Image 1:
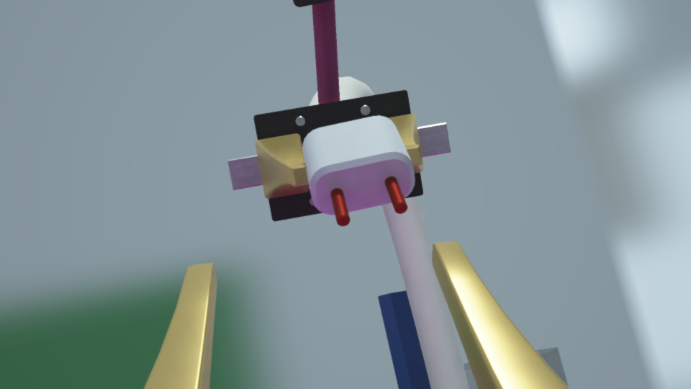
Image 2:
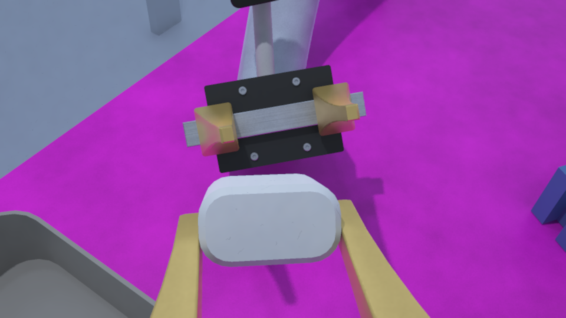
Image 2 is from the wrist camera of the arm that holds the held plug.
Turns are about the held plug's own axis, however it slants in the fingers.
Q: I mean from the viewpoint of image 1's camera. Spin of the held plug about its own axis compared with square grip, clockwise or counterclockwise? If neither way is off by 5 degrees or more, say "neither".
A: neither
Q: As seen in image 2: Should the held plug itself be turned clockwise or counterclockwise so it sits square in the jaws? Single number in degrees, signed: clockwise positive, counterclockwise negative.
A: -3
